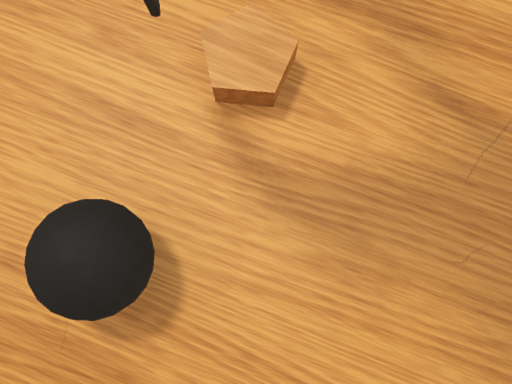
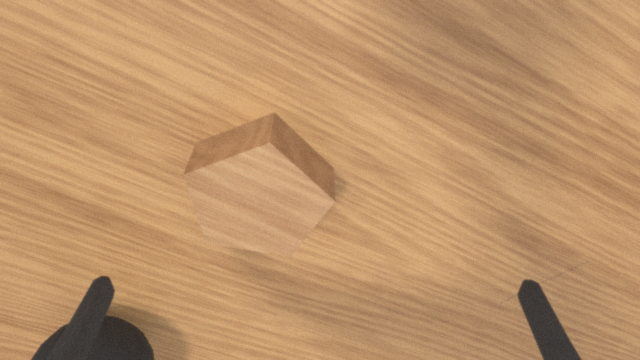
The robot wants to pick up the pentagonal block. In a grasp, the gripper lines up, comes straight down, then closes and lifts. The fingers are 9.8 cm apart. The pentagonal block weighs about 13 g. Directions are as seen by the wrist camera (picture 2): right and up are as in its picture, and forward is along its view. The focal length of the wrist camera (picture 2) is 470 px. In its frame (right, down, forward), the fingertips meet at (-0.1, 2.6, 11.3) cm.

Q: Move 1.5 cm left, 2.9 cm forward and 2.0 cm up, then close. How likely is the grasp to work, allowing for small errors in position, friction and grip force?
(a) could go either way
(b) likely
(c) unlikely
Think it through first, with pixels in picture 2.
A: Open fingertips: (104, 196) and (428, 198)
Their height above the table: 1.3 cm
Way in: clear.
The fingers overlap it by 0.4 cm from their tips.
Width at the pads: 4.1 cm
Once gripped, the pads press on it head-on.
Weight: about 13 g
Center of mass: (260, 189), 0.2 cm horizontally from the middle of where it's gripped
The pads can hold that.
Answer: b
